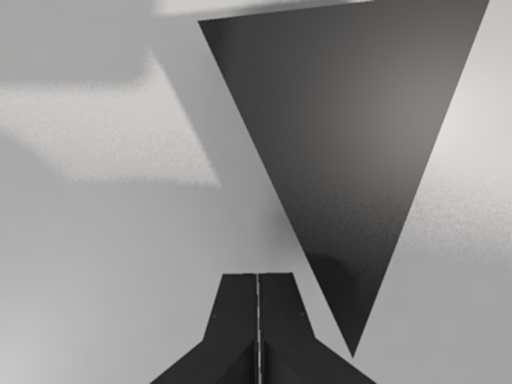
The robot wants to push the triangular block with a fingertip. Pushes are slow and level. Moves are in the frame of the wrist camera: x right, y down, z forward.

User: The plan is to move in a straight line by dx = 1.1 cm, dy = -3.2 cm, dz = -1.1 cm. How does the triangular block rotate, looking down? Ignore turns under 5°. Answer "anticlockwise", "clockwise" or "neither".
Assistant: anticlockwise
